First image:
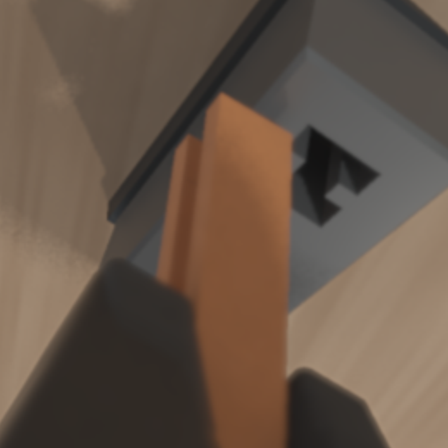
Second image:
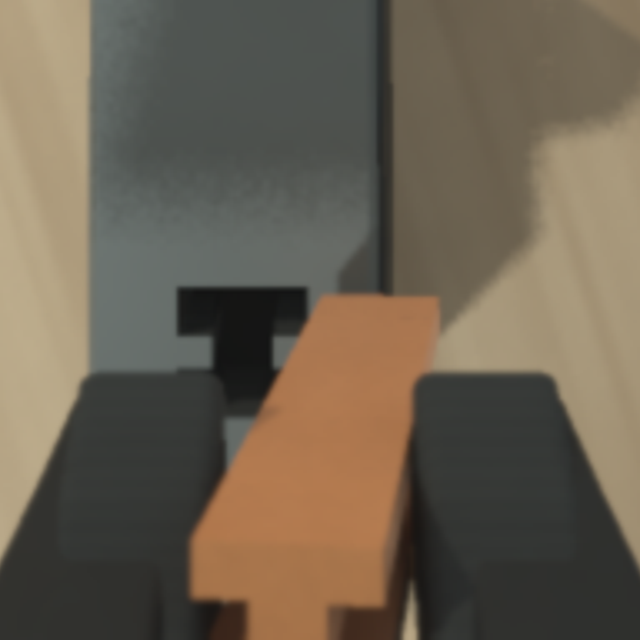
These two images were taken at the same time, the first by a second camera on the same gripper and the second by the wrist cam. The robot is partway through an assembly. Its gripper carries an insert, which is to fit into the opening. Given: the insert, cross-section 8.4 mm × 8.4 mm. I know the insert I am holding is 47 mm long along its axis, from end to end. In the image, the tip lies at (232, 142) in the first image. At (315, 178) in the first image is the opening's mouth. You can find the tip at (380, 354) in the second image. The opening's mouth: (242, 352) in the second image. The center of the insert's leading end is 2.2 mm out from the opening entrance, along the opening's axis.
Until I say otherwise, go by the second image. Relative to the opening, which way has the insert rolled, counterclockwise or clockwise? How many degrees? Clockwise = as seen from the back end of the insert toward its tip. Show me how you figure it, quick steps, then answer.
Across its tip, its midline runs from (322, 353) to (439, 356)
Matched to the opening, that would run from (322, 353) to (439, 356)
So it's rolled about 0°
Answer: 0°
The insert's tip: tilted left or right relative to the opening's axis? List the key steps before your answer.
Tip at (380, 354)
30 mm back along its center line: (332, 504)
If it were straight, that would be at (401, 505)
The difference has a component of 68.5 px left
At about 18.82 px/mm, that's 68.5 / 18.82 = 3.6 mm
Its back end leans asin(3.6 / 30) = 7° that way, so its tip points right
Answer: Right
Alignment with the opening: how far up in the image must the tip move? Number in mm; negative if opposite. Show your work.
Tip at (380, 354), opening at (242, 352)
Gap along the axis ≈ 2.2 mm
Pushed straight in, it lands at (379, 346)
Its miss has a component of 6.1 px up in the image
Scale that way ≈ 13.93 px/mm
Offset = 6.1 / 13.93 = 0.4 mm
Answer: -0.4
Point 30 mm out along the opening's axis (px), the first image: (281, 405)
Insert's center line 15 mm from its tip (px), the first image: (222, 251)
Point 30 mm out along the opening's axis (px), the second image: (215, 498)
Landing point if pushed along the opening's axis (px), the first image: (236, 129)
